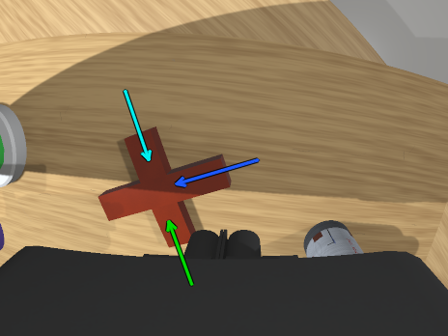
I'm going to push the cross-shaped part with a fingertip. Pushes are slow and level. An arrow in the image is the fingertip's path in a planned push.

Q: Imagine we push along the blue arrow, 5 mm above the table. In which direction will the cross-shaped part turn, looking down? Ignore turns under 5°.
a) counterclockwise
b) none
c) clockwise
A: b

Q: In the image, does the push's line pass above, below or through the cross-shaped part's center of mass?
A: Through it

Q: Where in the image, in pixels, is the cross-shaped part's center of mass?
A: (161, 189)

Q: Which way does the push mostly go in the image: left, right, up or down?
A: left

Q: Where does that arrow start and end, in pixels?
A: From (257, 160) to (176, 183)
